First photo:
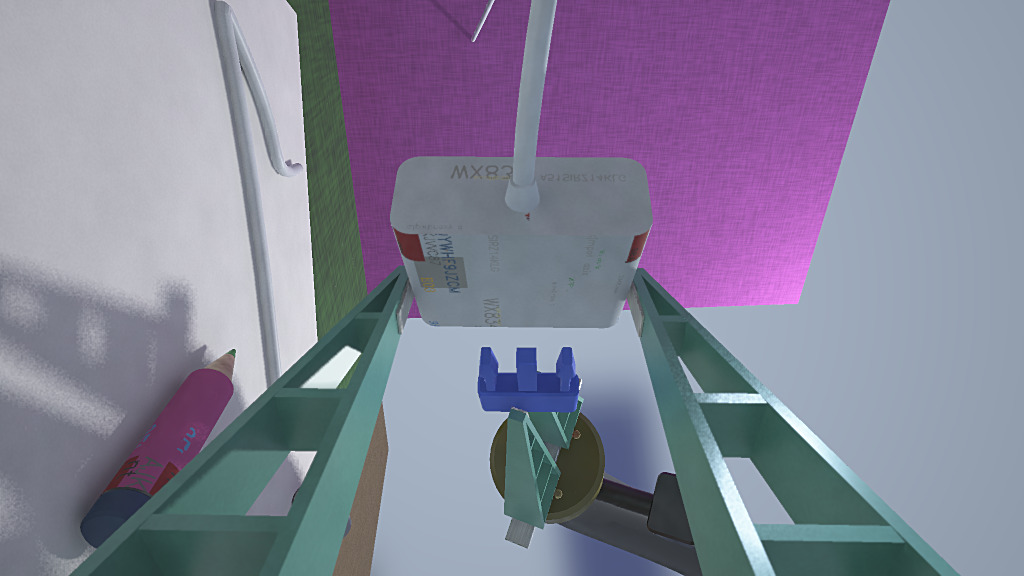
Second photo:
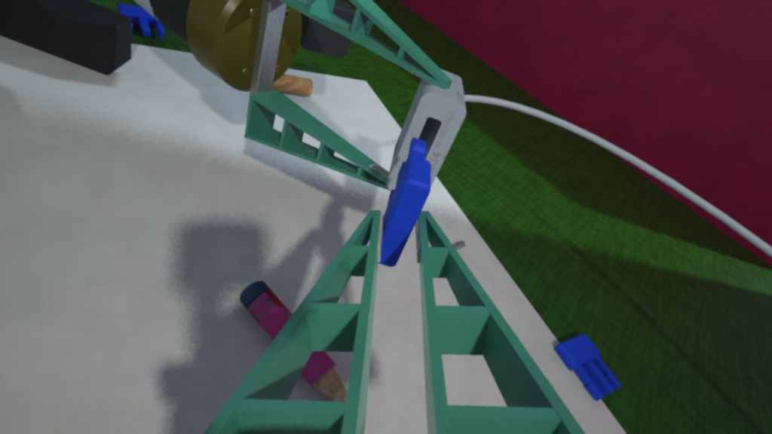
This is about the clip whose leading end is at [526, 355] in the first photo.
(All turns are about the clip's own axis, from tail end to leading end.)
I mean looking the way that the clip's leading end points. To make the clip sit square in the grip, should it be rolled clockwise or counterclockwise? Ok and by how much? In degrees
Counterclockwise, 19°
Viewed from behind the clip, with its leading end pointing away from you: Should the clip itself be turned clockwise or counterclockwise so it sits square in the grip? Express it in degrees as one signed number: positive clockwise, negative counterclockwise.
-19
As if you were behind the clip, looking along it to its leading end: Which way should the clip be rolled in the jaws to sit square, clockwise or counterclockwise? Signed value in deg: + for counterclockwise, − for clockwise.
+19
